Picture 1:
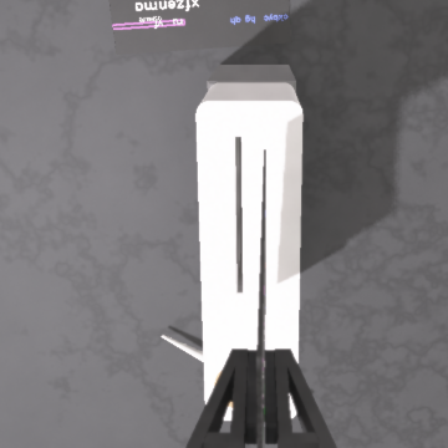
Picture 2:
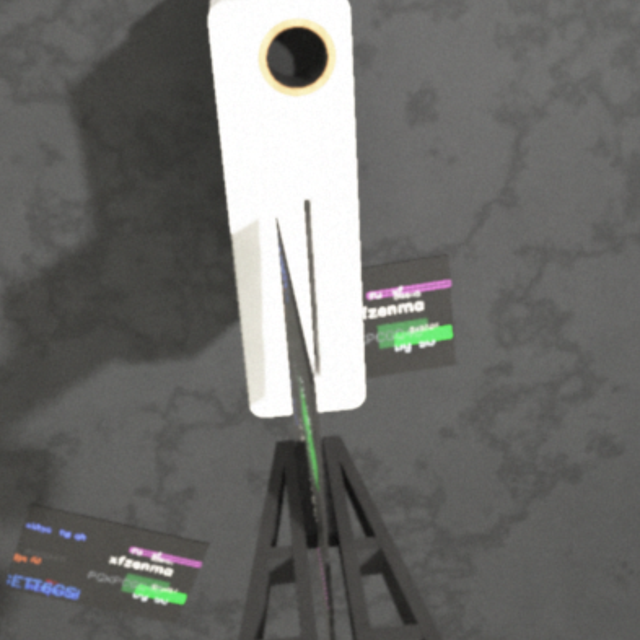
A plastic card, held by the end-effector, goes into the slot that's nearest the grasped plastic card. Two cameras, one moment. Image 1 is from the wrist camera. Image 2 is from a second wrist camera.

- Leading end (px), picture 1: (264, 230)
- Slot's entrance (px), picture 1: (239, 218)
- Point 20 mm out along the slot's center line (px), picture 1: (236, 244)
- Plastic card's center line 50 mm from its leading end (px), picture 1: (262, 340)
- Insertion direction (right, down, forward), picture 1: [0.00, -0.26, 0.97]
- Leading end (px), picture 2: (284, 315)
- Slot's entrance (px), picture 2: (312, 293)
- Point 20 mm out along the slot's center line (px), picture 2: (320, 331)
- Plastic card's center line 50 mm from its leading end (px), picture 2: (303, 416)
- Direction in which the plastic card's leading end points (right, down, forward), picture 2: [-0.07, -0.29, 0.95]
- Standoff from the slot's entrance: 10.3 mm
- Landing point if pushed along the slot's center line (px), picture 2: (282, 296)
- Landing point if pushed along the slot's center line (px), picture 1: (264, 218)
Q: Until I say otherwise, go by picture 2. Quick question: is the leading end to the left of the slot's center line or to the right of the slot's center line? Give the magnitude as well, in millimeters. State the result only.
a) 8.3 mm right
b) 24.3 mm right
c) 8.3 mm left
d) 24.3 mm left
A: c
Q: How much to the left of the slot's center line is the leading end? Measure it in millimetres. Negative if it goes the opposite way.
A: 8.3
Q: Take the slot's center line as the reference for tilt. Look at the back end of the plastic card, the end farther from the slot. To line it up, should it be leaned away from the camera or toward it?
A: Away
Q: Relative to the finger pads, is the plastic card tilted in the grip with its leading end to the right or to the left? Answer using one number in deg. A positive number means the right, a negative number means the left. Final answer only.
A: -1
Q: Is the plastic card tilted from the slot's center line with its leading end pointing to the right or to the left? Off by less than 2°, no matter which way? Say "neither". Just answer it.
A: neither
